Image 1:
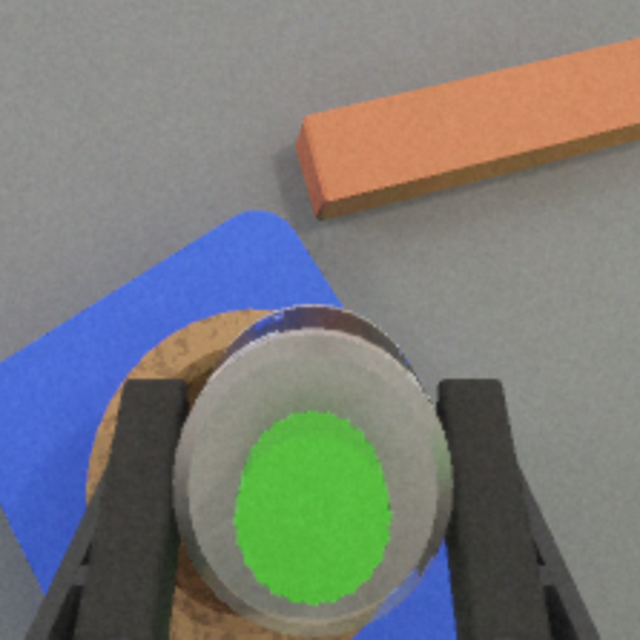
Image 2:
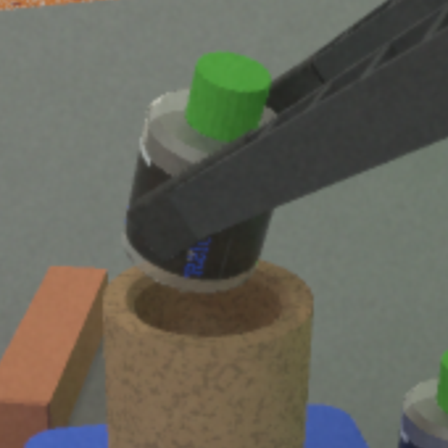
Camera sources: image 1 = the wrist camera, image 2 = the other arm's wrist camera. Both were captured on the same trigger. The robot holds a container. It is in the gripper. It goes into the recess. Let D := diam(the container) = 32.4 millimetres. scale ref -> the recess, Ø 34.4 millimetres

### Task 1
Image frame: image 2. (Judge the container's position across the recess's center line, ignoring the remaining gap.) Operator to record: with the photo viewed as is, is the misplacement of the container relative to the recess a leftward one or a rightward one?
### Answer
Leftward

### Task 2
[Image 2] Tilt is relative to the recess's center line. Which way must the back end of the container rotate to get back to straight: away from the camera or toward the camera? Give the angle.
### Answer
Away from the camera, 12°

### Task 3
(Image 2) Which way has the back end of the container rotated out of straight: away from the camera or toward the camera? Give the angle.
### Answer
Toward the camera, 12°

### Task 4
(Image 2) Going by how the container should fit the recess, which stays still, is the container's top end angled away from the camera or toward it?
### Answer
The top end is angled 12 degrees toward the camera.

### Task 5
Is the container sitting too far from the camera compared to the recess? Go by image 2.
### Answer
Yes

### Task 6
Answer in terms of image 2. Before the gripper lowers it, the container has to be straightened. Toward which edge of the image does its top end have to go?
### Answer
Left
